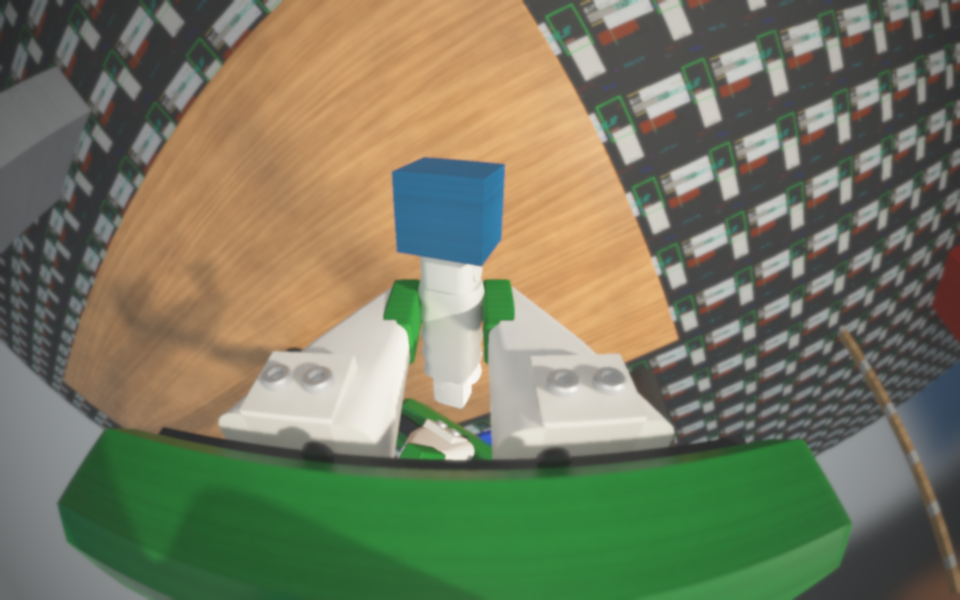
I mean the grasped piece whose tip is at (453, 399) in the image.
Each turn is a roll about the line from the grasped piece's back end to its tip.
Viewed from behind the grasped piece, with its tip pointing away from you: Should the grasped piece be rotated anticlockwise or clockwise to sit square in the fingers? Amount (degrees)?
20° anticlockwise
